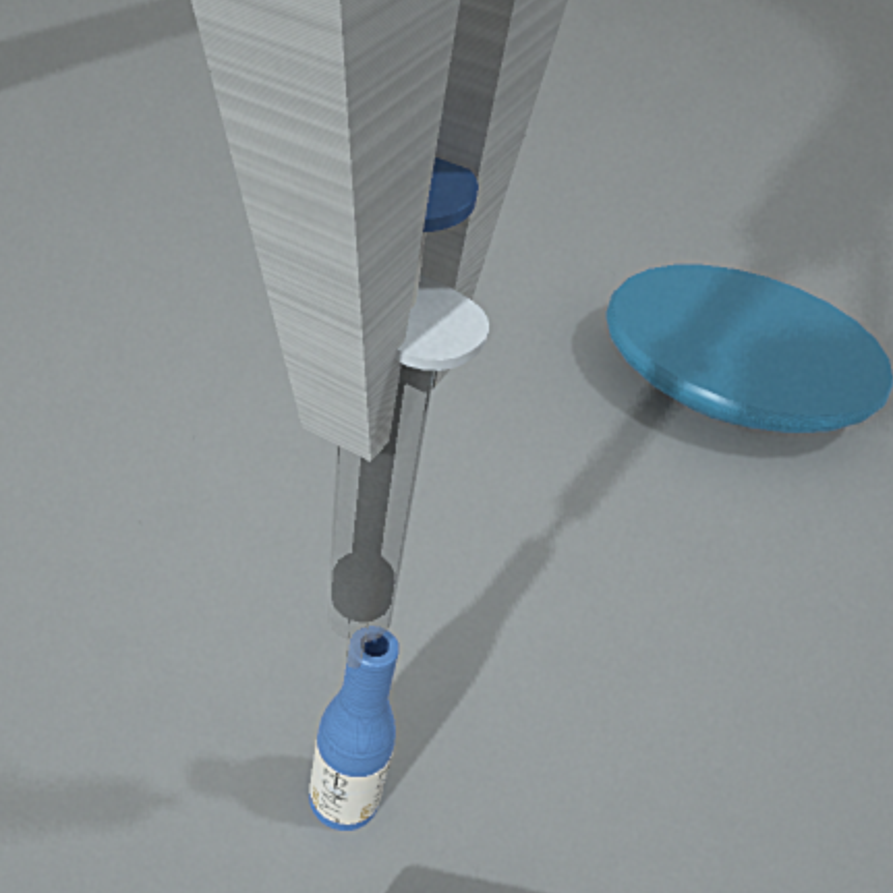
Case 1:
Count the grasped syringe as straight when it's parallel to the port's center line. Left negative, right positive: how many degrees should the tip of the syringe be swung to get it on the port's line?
-1.6°

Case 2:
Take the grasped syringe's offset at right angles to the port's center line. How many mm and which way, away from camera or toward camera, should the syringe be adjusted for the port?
7.7 mm away from the camera.

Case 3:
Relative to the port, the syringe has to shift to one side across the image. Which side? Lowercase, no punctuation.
right

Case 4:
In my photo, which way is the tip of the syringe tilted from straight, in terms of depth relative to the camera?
Away from the camera

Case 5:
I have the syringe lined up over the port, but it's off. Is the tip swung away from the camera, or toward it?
Away from the camera.
